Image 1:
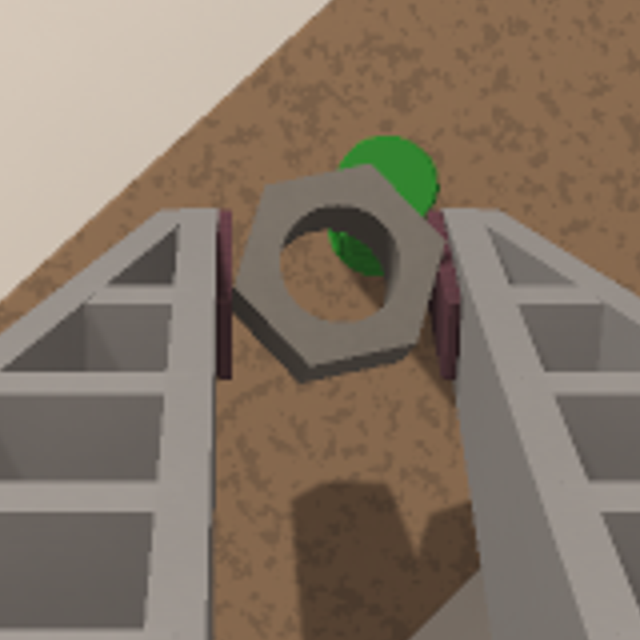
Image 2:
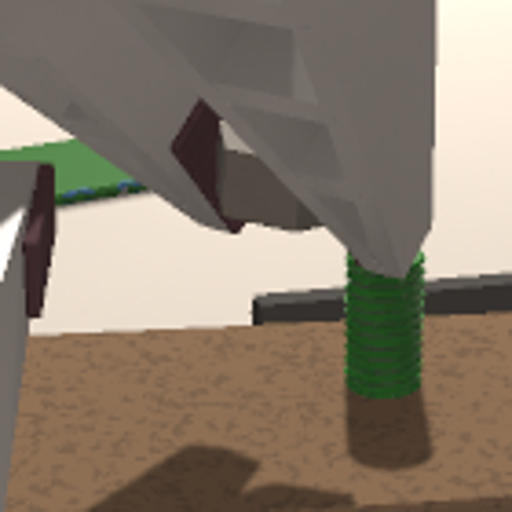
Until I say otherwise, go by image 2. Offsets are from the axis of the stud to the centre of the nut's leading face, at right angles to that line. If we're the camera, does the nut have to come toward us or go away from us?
away from us

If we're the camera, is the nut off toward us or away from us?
toward us

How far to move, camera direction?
5 mm away from the camera.

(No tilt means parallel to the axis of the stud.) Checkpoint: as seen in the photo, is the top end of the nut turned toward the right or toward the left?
right

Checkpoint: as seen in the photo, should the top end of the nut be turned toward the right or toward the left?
left

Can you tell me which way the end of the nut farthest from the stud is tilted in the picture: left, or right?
Right

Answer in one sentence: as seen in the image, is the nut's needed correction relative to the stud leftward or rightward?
Its needed correction is rightward.

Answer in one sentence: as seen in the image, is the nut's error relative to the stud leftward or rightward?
Its error is leftward.

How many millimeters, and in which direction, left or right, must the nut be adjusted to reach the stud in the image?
9 mm, right
